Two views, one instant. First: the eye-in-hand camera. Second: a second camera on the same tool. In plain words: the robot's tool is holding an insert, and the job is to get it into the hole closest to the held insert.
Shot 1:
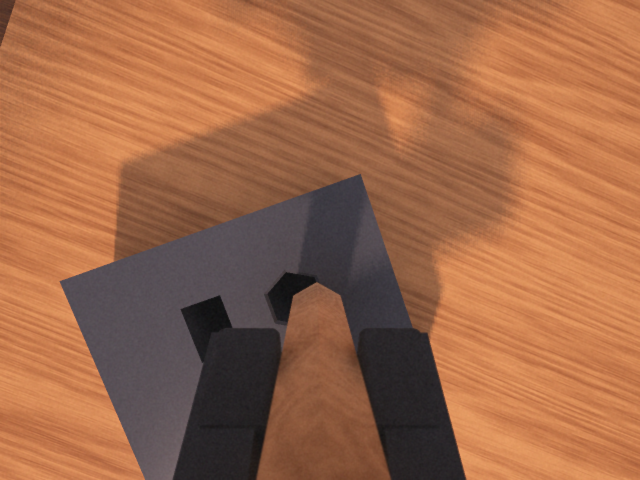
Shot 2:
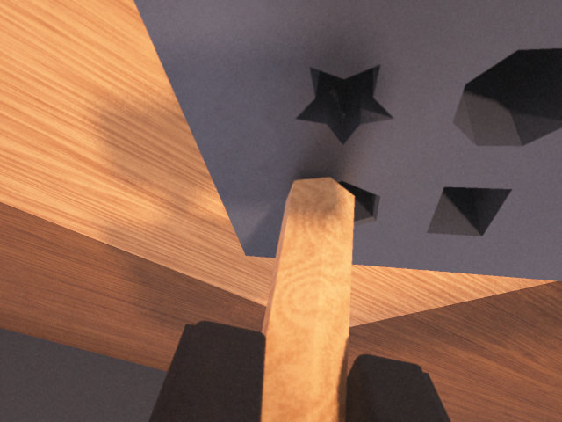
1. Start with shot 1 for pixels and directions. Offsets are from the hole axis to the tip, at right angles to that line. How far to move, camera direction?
1.9 mm toward the camera.
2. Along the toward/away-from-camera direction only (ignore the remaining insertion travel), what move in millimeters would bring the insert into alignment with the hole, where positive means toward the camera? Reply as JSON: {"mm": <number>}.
{"mm": 1.9}
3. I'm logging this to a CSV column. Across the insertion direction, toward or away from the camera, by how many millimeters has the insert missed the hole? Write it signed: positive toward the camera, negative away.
-1.9
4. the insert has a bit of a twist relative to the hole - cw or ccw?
cw
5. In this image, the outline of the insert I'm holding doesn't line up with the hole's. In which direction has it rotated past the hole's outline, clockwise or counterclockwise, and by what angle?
Clockwise, 20°.
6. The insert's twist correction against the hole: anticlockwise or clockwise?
The twist correction is anticlockwise.
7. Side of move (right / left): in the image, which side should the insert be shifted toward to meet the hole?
Left
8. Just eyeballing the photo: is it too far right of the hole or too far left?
It's too far right.
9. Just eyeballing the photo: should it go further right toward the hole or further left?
It should go further left.
